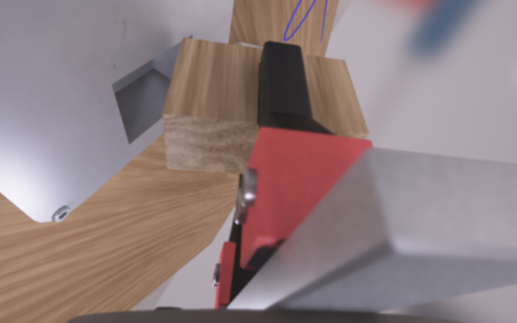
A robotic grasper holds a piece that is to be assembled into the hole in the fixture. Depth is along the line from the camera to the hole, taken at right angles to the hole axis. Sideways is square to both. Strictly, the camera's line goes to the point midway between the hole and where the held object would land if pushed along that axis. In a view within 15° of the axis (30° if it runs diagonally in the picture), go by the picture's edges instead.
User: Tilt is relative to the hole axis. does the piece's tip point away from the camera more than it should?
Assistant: no

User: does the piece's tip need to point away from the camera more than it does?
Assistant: yes

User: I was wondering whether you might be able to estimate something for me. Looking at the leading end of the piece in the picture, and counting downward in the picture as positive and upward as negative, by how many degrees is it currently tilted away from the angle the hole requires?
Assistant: +29°

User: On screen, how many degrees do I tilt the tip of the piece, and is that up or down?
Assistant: 29°, up

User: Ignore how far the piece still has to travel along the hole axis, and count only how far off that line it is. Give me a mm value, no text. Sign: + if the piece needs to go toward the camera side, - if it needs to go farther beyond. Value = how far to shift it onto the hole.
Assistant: -6
